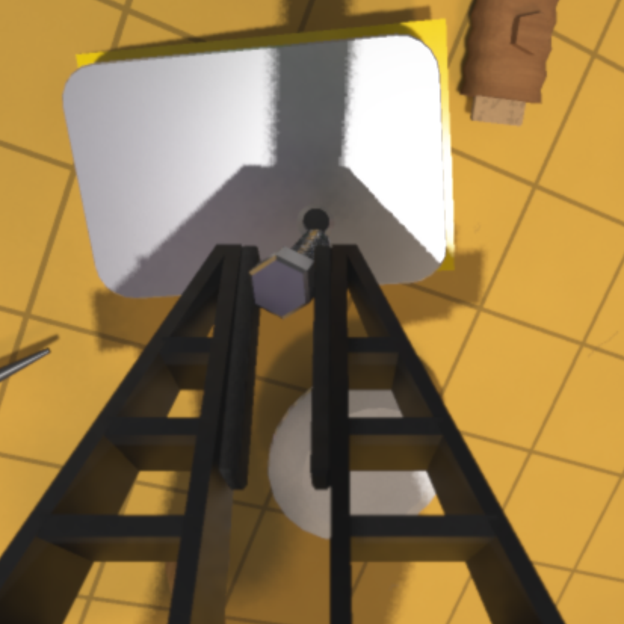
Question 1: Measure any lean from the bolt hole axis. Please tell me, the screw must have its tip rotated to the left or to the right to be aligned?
To the left.
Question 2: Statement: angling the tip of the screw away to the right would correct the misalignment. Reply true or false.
false
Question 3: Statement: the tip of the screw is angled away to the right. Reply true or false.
true
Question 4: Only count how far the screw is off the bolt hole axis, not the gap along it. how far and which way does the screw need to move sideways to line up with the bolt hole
2 mm left
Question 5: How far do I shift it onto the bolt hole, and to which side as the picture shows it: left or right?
2 mm to the left
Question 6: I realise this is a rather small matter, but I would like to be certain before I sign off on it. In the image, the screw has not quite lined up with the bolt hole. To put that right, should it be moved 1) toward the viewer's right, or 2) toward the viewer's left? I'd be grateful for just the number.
2
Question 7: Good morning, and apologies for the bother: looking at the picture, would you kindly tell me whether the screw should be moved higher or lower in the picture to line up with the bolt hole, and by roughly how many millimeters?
Lower, by 1 mm
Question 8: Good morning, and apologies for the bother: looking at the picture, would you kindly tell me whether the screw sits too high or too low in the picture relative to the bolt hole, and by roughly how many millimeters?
Too high, by 1 mm
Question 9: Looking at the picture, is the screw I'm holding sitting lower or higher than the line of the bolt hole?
higher
